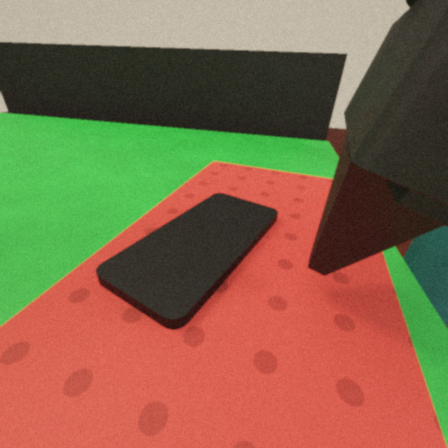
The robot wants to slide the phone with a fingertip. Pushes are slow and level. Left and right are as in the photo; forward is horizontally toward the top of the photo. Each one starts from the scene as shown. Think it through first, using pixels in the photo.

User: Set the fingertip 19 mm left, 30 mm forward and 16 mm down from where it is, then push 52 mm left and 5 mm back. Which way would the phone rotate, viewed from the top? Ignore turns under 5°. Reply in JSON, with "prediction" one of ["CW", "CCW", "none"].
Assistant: Center of mass: (204, 238)
Path: (270, 254) to (198, 257)
Looking along the push, its line passes 22 mm left of the center of mass.
Pushing on the left turns it clockwise.
Answer: {"prediction": "CW"}

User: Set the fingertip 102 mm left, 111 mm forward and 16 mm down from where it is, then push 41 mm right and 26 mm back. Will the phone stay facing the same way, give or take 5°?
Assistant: Center of mass: (204, 238)
Path: (174, 200) to (215, 214)
Looking along the push, its line passes 36 mm left of the center of mass.
Pushing on the left turns it clockwise.
Answer: No

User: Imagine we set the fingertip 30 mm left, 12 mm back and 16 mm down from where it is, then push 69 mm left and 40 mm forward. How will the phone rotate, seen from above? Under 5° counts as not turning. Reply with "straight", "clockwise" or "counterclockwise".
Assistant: Center of mass: (204, 238)
Path: (265, 301) to (159, 253)
Looking along the push, its line passes 32 mm left of the center of mass.
Pushing on the left turns it clockwise.
Answer: clockwise
